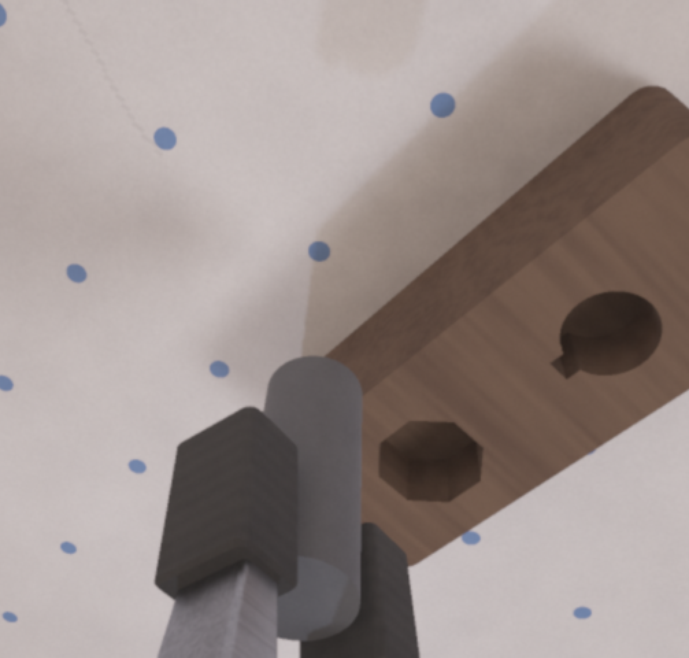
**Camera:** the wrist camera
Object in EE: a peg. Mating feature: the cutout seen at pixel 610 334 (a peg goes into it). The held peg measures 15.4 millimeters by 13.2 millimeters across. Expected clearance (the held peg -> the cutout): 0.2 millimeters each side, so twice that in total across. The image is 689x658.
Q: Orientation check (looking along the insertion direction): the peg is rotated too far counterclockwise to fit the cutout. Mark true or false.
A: False
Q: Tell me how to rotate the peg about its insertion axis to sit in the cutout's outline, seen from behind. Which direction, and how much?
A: Counterclockwise, 12 degrees
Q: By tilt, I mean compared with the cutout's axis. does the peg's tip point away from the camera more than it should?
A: no
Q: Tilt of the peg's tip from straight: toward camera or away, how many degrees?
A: Toward, 3°
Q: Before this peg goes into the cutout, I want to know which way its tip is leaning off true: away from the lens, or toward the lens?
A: Toward the lens
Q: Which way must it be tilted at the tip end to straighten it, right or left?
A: right
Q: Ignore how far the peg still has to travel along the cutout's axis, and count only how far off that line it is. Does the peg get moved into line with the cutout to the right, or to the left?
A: right
